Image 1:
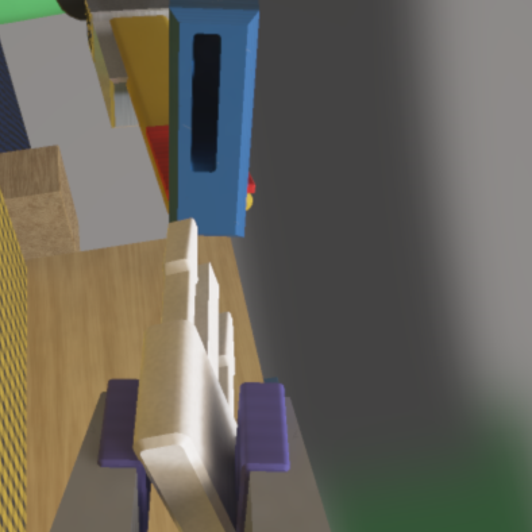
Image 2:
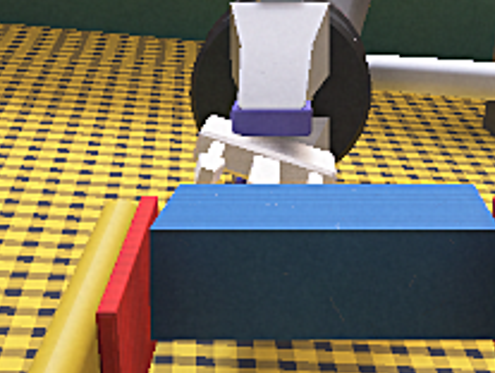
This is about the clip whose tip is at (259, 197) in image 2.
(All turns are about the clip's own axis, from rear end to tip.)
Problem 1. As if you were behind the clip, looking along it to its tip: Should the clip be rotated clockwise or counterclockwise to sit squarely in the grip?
Clockwise
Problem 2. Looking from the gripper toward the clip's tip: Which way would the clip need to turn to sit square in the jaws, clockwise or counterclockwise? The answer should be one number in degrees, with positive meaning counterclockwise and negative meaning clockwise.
-18
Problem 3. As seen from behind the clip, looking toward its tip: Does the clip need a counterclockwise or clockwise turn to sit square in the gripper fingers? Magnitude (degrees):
18° clockwise
